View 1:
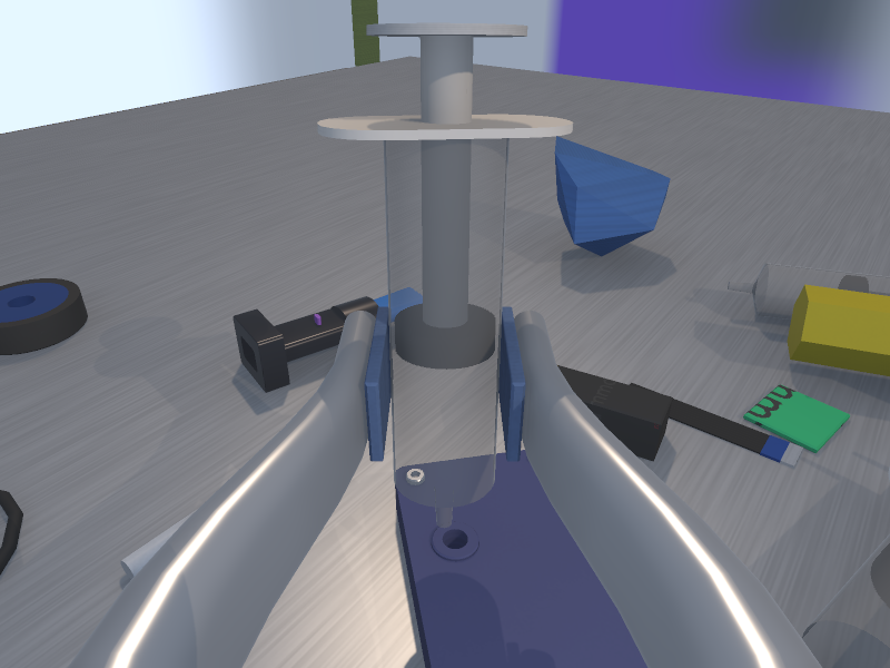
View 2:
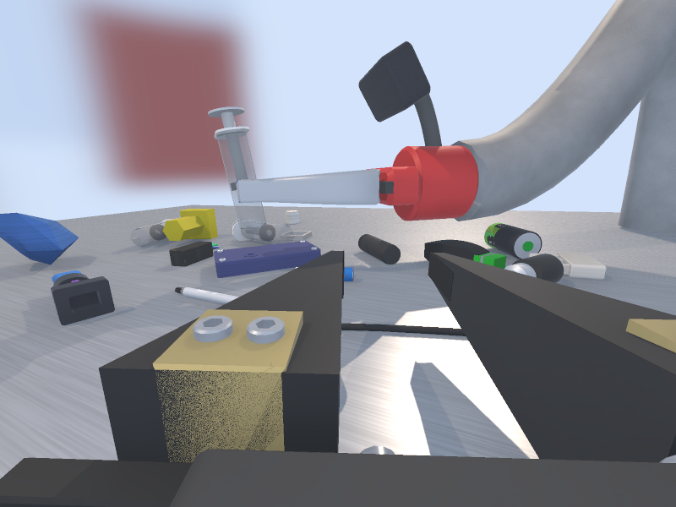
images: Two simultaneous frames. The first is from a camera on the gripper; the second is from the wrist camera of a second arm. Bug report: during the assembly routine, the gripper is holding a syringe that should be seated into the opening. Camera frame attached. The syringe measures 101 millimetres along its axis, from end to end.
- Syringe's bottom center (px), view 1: [444, 522]
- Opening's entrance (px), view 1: [455, 538]
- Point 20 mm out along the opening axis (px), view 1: [455, 477]
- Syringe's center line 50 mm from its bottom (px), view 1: [445, 316]
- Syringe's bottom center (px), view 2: [256, 240]
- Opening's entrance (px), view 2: [251, 254]
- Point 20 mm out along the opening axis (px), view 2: [248, 231]
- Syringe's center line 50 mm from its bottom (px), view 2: [242, 180]
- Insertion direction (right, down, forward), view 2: [0.03, 0.97, 0.25]
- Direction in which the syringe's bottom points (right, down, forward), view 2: [0.16, 0.95, 0.26]
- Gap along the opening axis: 11.8 mm
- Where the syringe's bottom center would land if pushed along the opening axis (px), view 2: [258, 254]
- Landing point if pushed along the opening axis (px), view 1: [444, 558]
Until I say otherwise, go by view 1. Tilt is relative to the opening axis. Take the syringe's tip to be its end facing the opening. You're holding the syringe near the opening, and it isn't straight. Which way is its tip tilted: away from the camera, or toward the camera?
toward
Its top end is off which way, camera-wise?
Away from the camera.
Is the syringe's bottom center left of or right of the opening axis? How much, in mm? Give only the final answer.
Left, 2.6 mm
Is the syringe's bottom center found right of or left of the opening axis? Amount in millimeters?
Left, 2.6 mm
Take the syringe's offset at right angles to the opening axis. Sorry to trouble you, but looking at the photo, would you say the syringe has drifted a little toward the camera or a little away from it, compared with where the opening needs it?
toward
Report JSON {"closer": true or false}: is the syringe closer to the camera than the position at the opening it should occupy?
{"closer": true}
